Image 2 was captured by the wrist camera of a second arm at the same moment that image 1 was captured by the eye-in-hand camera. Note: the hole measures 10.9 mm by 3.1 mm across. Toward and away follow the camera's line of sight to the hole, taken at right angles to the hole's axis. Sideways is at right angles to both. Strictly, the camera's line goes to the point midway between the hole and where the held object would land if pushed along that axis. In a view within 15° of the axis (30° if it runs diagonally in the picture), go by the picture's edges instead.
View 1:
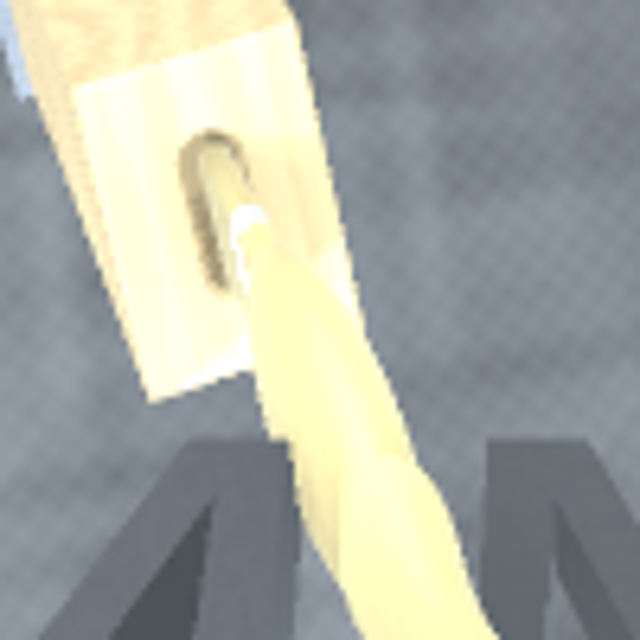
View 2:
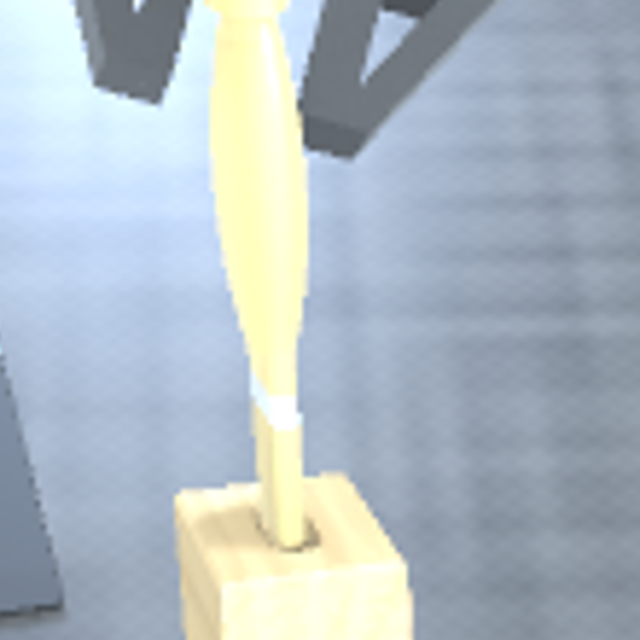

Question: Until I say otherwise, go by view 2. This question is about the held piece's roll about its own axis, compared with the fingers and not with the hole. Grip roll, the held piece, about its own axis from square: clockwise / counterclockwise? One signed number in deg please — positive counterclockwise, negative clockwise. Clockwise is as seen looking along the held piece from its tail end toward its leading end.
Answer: 10
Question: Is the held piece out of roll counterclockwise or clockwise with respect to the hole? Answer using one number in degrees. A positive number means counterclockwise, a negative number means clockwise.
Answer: 0
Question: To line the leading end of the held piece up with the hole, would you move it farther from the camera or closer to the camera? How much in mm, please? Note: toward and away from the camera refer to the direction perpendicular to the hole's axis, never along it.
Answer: 0 mm
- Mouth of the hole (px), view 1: (224, 216)
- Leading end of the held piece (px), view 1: (227, 212)
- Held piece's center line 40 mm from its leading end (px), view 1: (408, 579)
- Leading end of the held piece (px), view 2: (282, 525)
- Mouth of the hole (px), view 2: (285, 525)
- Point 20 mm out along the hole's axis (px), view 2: (267, 266)
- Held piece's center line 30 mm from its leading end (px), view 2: (255, 129)
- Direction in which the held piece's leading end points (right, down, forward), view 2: [0.08, 0.93, 0.35]
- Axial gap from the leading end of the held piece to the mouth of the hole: 0 mm
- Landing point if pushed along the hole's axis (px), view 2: (283, 526)
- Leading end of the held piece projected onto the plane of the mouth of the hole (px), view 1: (226, 211)
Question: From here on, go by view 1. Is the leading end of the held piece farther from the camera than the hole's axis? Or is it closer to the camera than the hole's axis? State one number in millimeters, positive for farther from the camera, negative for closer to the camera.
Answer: 0
